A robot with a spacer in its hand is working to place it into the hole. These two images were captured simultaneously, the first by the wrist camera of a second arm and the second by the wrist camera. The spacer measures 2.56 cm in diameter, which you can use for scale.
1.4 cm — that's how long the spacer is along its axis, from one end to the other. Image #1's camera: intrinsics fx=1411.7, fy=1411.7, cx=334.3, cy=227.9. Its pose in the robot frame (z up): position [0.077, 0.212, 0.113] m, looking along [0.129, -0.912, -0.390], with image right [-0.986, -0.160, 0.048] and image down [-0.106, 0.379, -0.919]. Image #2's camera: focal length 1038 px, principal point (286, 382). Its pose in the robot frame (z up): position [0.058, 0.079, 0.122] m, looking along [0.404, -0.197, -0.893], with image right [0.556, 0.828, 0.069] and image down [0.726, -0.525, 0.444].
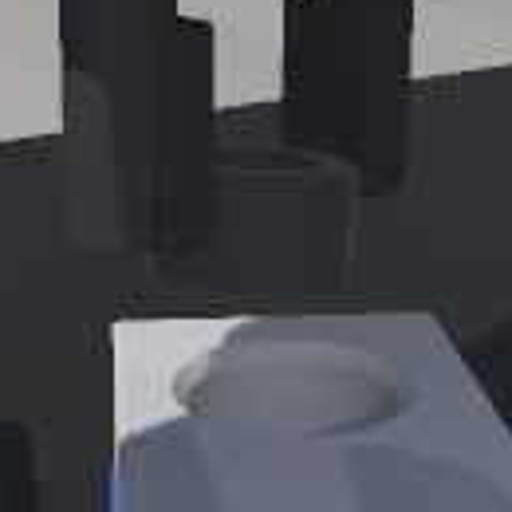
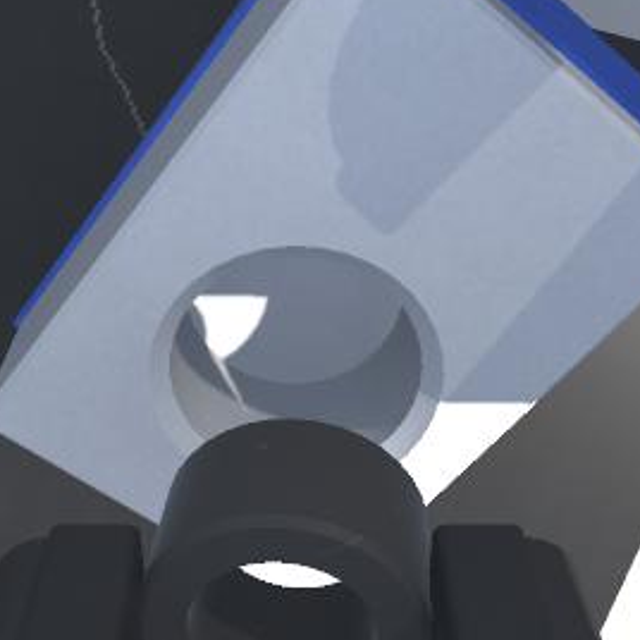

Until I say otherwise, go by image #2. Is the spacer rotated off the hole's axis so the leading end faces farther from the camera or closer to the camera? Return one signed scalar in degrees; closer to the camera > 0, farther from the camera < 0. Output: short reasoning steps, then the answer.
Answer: Leading end at (295, 525)
10 mm back along its center line: (286, 599)
If it were straight, that would be at (296, 597)
The difference has a component of 2.3 px farther from the camera
At about 8.32 px/mm, that's 2.3 / 8.32 = 0.3 mm
Its rear end leans asin(0.3 / 10) = 2° that way, so its leading end points closer to the camera
Answer: 2
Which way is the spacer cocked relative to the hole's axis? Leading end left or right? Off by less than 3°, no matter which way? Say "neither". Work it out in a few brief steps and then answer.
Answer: Leading end at (295, 525)
10 mm back along its center line: (286, 599)
If it were straight, that would be at (296, 597)
The difference has a component of 10.7 px left
At about 11.21 px/mm, that's 10.7 / 11.21 = 1.0 mm
Its rear end leans asin(1.0 / 10) = 6° that way, so its leading end points right
Answer: Right
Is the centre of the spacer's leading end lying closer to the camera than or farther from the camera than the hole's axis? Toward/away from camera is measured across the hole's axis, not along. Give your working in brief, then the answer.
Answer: Image #2: leading end at (295, 525), hole at (295, 381)
Image #1: leading end at (249, 268), hole at (294, 384)
Let g be the gap along the axis, d the offset away from image #2's camera, and s the offset to the right in image #2
s ≈ -0.2 mm
In image #2 it looks 14.0 mm out along the axis: 0.52 g + 0.85 d = 14.0
In image #1 it looks 14.4 mm out along the axis: 0.92 g + 0.27 d - 0.29 s = 14.4
Solving: g = 13.1 mm, d = 8.5 mm
Answer: Farther
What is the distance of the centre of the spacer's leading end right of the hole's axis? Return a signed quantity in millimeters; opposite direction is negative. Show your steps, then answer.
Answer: Leading end at (295, 525), hole at (295, 381)
Gap along the axis ≈ 13.2 mm
Pushed straight in, it lands at (295, 447)
Its miss has a component of 1.8 px left
Scale that way ≈ 9.43 px/mm
Offset = 1.8 / 9.43 = 0.2 mm
Answer: -0.2
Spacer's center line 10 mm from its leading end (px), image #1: (254, 190)
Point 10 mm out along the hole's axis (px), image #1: (295, 309)
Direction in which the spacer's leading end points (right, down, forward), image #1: [-0.07, 0.98, 0.20]
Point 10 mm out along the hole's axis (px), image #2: (296, 436)
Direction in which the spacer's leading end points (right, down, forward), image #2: [0.09, -0.55, 0.83]
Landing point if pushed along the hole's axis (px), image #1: (248, 365)
